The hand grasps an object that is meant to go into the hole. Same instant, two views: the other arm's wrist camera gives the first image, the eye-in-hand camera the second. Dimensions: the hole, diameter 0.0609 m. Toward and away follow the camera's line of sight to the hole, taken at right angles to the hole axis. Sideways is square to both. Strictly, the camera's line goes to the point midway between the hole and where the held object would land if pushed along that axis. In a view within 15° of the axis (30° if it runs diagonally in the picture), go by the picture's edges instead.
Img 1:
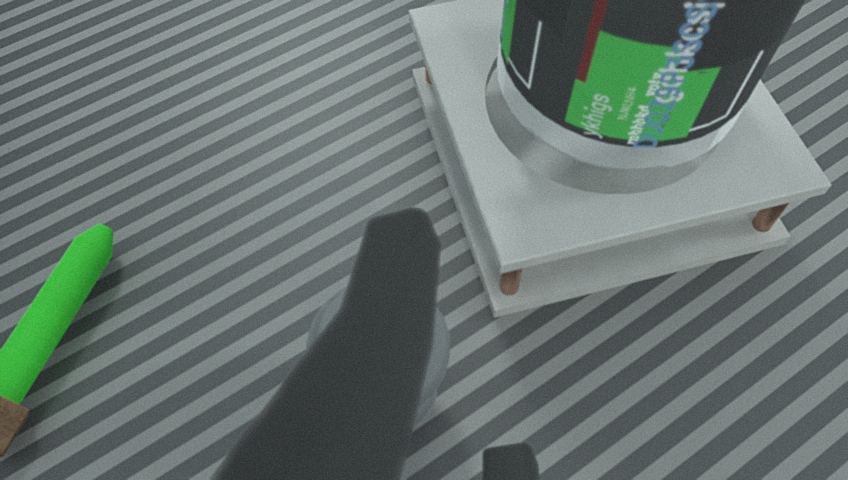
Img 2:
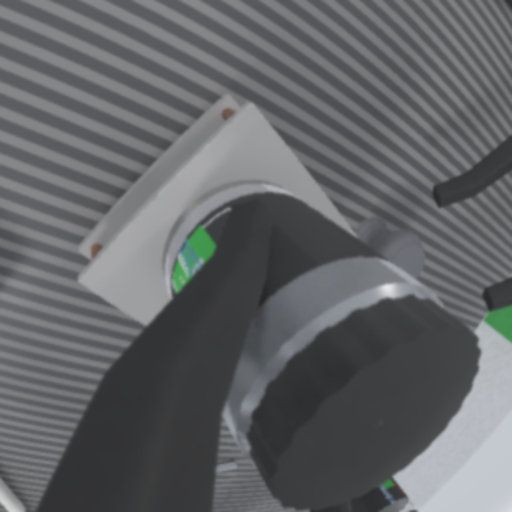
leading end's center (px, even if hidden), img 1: [616, 76]
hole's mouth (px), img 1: [603, 96]
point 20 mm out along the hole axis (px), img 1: [619, 37]
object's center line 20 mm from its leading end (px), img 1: [636, 15]
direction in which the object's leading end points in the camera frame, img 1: [0.01, 0.49, 0.87]
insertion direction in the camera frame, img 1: [0.03, 0.51, 0.86]
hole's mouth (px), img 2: [241, 256]
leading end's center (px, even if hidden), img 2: [245, 261]
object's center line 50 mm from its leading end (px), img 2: [313, 344]
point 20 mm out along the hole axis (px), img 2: [261, 283]
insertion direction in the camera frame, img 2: [-0.41, -0.43, 0.81]
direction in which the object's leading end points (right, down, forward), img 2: [-0.42, -0.40, 0.81]
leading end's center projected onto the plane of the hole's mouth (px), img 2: [238, 252]
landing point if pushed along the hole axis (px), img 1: [611, 95]
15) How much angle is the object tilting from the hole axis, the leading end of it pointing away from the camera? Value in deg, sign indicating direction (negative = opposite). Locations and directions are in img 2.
1
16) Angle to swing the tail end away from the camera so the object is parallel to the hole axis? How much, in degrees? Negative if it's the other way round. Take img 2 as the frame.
1
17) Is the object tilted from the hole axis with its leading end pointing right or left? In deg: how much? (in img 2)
left, 1°
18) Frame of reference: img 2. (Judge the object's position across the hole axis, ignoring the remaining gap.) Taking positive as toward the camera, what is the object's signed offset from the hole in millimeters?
+2.1 mm
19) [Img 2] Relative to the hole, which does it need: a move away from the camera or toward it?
away
